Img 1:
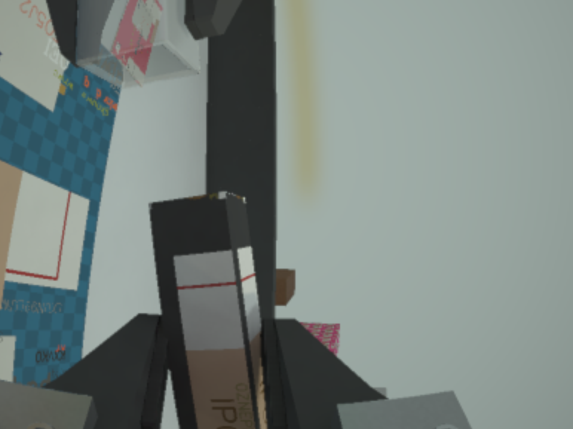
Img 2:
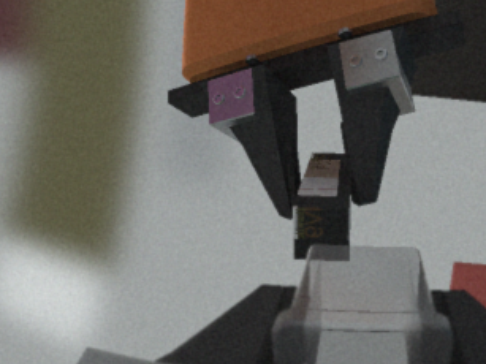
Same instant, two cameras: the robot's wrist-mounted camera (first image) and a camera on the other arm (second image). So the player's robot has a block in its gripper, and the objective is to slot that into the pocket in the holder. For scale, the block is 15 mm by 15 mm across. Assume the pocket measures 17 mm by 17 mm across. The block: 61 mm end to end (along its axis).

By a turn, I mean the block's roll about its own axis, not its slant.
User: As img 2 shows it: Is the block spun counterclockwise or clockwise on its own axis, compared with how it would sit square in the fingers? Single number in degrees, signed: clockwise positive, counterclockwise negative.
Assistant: 17

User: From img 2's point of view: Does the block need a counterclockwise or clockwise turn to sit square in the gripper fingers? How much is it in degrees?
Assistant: Counterclockwise, 17°
